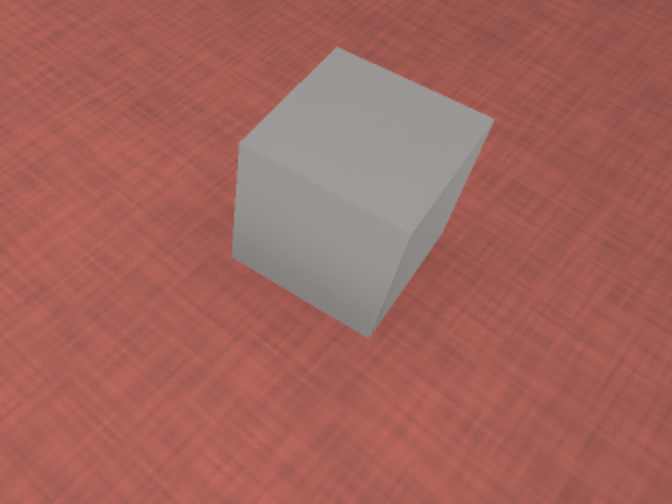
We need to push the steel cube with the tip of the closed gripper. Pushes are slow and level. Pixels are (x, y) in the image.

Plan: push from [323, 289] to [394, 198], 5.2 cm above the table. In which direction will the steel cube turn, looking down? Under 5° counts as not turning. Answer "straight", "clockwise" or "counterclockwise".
counterclockwise
